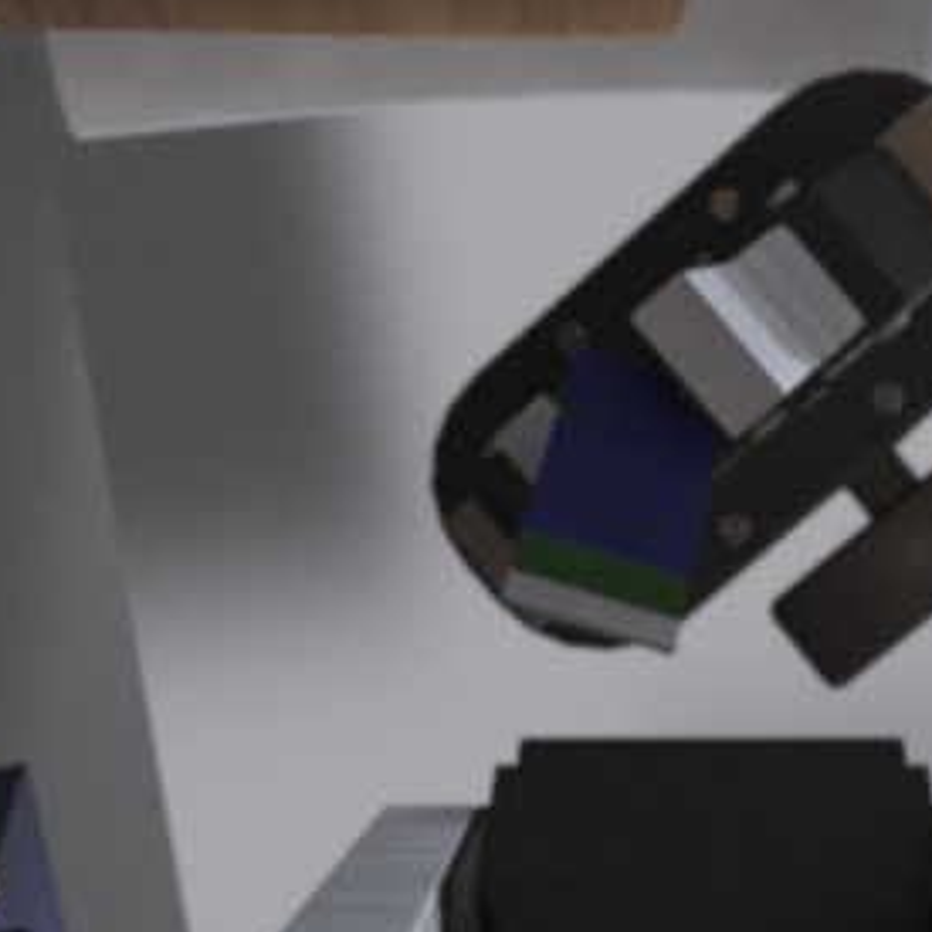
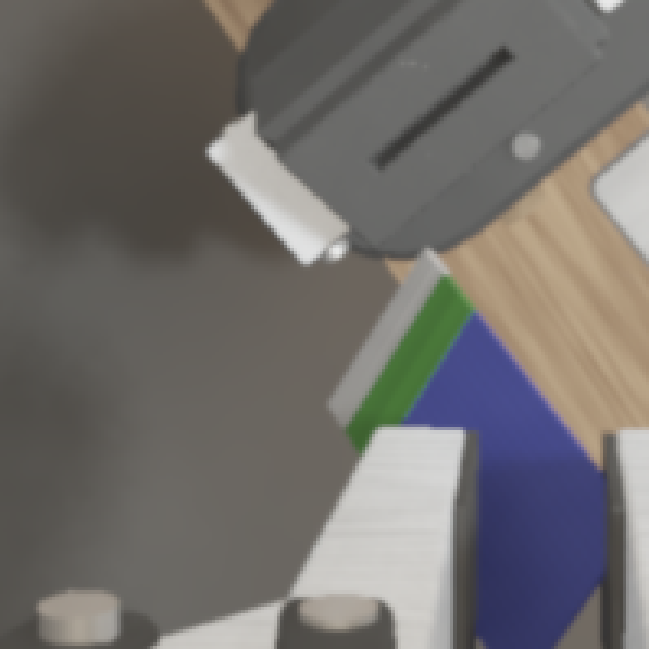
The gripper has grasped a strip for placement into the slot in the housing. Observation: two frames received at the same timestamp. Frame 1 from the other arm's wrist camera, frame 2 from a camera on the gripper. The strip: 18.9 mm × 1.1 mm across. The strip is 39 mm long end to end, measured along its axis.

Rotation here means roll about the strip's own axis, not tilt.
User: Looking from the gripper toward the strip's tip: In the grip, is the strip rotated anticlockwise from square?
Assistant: No

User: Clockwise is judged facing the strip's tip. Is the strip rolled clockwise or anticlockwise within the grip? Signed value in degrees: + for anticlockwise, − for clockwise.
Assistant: +35.6

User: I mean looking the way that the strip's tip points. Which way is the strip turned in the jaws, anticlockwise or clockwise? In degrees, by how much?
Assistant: Clockwise, 35.6°

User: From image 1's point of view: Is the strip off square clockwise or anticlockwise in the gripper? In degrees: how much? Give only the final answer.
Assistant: Anticlockwise, 35.6°
